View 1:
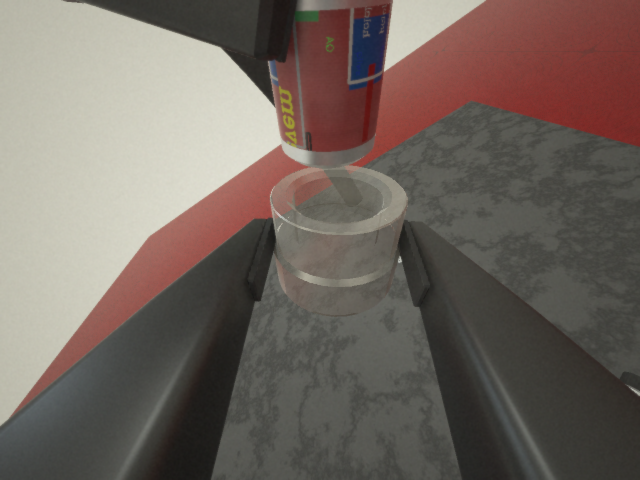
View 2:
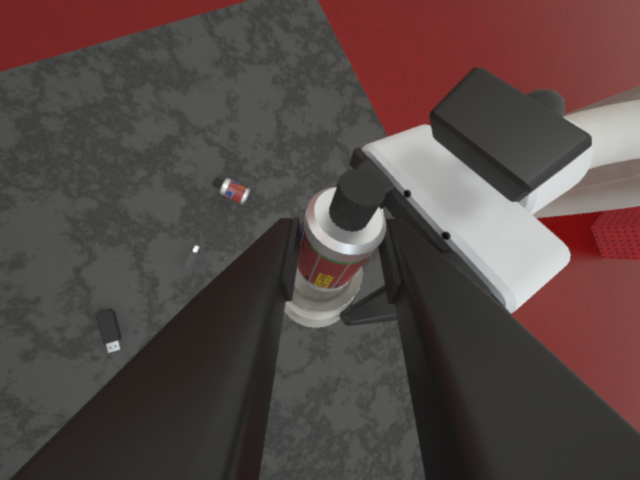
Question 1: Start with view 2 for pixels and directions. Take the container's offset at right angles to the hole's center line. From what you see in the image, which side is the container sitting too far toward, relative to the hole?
The right

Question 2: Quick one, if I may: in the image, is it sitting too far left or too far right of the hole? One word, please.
right

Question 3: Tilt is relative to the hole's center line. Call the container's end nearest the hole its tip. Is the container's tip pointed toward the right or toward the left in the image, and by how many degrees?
Toward the left, 6°

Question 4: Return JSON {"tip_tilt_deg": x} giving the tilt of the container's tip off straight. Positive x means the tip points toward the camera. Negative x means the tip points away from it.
{"tip_tilt_deg": 4}

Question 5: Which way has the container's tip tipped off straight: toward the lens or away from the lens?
Toward the lens, by 4°.

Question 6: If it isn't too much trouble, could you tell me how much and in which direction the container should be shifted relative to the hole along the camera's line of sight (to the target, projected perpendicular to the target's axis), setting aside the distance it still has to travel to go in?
3.2 mm away from the camera

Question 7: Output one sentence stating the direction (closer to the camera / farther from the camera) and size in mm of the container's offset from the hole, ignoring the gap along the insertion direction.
The container is 3.2 mm closer to the camera.

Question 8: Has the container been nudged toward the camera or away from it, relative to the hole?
Toward it
